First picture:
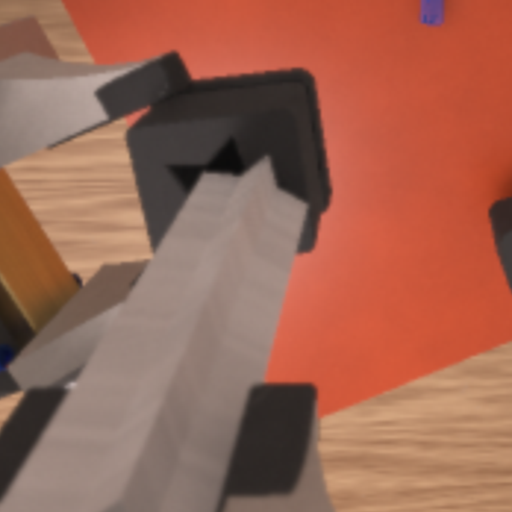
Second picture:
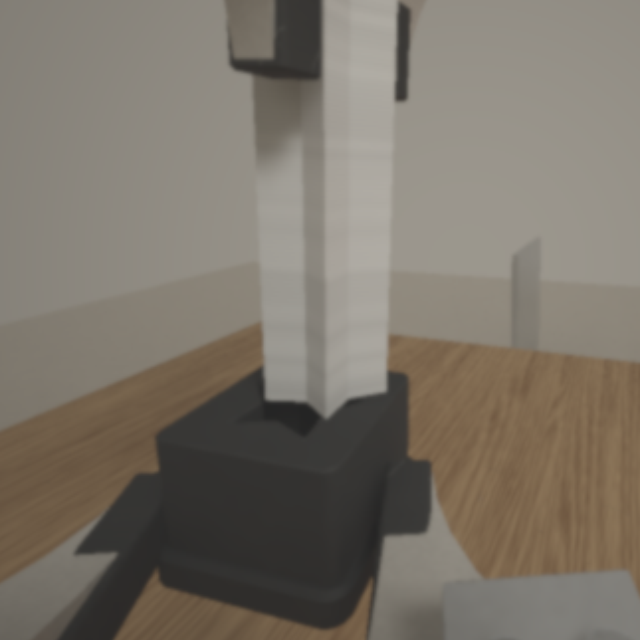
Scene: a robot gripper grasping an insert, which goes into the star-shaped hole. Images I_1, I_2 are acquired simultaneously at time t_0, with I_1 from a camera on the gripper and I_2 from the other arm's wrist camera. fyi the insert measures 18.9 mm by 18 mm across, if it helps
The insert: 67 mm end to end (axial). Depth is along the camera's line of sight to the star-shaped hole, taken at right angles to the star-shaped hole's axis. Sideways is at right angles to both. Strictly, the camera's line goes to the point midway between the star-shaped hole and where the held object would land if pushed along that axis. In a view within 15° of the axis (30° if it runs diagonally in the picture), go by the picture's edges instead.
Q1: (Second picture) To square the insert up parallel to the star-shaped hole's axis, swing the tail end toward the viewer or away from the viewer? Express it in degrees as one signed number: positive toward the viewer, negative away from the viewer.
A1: -2

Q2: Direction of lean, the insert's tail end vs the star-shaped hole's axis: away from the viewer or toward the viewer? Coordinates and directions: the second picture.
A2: toward

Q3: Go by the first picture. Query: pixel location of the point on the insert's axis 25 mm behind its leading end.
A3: (217,286)

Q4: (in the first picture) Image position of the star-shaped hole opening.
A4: (223,192)

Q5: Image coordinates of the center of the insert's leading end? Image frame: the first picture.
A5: (251,203)

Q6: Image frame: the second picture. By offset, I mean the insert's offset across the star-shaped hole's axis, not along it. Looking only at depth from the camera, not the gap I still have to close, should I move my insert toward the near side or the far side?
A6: Toward the near side.

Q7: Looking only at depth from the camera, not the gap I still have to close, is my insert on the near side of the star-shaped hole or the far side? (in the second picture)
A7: It's on the far side.

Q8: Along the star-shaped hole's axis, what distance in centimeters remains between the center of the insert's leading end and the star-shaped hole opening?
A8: 0.1 cm

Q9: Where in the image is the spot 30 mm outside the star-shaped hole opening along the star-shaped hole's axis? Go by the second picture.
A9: (291,215)

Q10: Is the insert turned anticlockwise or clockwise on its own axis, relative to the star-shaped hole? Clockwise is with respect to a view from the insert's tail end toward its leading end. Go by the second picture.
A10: clockwise

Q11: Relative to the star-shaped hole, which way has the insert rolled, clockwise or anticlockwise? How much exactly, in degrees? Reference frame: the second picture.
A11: clockwise, 9 degrees

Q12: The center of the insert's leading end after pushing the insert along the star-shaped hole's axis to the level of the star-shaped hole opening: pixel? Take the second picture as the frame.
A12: (328,388)

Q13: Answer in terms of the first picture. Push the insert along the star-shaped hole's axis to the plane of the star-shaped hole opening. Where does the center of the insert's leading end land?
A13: (252,202)

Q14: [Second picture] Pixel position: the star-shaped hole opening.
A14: (299,400)

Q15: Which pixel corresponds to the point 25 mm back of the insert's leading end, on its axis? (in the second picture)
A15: (327,242)

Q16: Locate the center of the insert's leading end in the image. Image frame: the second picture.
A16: (328,385)

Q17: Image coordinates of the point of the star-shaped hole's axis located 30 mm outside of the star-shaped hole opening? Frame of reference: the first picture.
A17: (175,285)

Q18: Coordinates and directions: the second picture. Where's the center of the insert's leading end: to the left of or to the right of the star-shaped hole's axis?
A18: right
